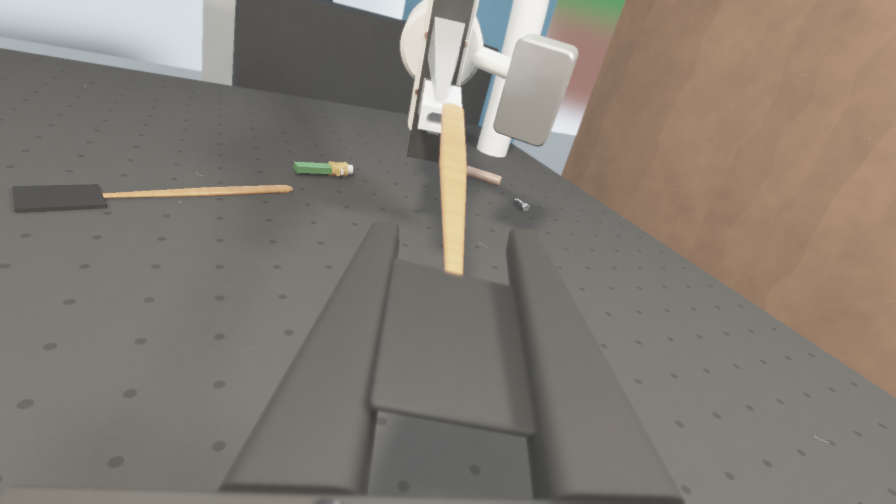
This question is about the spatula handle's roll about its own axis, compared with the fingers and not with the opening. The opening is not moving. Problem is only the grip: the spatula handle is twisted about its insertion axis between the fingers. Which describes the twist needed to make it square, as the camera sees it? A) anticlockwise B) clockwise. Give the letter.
A

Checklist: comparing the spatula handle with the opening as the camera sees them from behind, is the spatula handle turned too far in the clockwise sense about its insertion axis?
Yes

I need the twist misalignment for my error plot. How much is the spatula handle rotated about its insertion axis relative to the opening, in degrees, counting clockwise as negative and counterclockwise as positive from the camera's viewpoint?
-5°

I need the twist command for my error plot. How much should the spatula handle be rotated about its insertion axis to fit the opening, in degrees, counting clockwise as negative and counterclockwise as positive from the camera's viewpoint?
5°

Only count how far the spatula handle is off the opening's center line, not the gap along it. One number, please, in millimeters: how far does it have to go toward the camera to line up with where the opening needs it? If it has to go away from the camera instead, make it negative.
-7.9 mm

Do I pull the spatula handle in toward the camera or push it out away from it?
Push it out away from the camera, 7.9 mm.

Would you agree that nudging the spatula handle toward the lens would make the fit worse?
Yes

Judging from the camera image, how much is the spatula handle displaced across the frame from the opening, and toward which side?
5.8 mm toward the right

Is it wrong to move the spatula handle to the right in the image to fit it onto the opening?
Yes
